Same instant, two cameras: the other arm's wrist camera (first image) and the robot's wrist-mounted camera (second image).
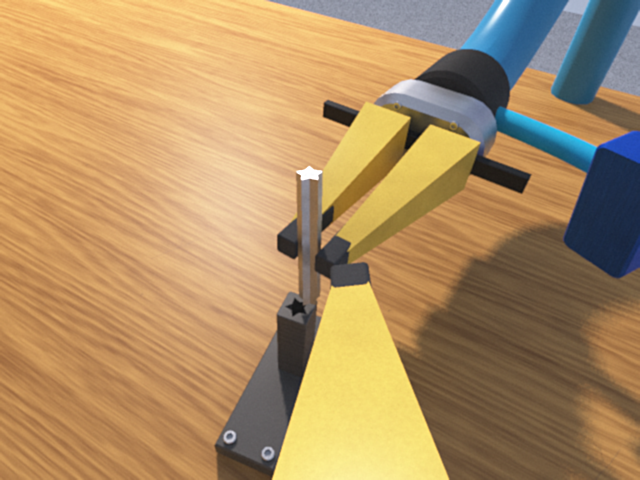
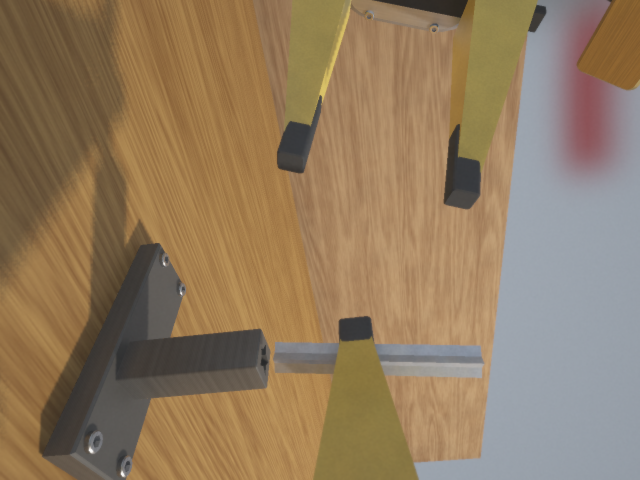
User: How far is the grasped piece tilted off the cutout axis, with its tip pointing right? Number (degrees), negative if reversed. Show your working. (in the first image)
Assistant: Tip at [309, 298]
50 mm back along its center line: [309, 209]
If it were straight, that would be at [314, 218]
The difference has a component of 5.3 px left
At about 2.59 px/mm, that's 5.3 / 2.59 = 2.0 mm
Its tail end leans asin(2.0 / 50) = 2° that way, so its tip points right
Answer: 2
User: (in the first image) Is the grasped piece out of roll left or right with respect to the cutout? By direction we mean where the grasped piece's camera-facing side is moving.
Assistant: left
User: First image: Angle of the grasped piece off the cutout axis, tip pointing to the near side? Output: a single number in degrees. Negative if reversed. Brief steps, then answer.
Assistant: Tip at [309, 298]
50 mm back along its center line: [309, 209]
If it were straight, that would be at [314, 218]
The difference has a component of 8.7 px to the far side
At about 1.71 px/mm, that's 8.7 / 1.71 = 5.1 mm
Its tail end leans asin(5.1 / 50) = 6° that way, so its tip points to the near side
Answer: 6
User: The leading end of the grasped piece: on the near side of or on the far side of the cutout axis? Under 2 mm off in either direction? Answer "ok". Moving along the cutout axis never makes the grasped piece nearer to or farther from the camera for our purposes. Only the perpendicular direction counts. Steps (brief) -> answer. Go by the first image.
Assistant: The first image: tip at [309, 298], cutout at [297, 307]
The second image: tip at [276, 356], cutout at [264, 358]
Let g be the gap along the axis, d the offset away from the first image's camera, and s the offset to the right in the first image
s ≈ 5.5 mm
In the first image it looks 4.0 mm out along the axis: 0.6 g + 0.8 d - 0.02 s = 4.0
In the second image it looks 4.0 mm out along the axis: 0.97 g - 0.05 d - 0.24 s = 4.0
Solving: g = 5.5 mm, d = 1.0 mm
Answer: ok
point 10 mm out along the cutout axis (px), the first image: [297, 294]
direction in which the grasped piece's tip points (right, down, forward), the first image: [-0.01, 0.78, 0.63]
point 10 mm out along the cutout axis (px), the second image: [292, 355]
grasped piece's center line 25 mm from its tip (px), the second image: [350, 358]
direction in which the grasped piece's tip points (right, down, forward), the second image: [-0.99, 0.01, 0.10]
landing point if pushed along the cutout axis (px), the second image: [260, 358]
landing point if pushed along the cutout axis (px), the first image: [309, 306]
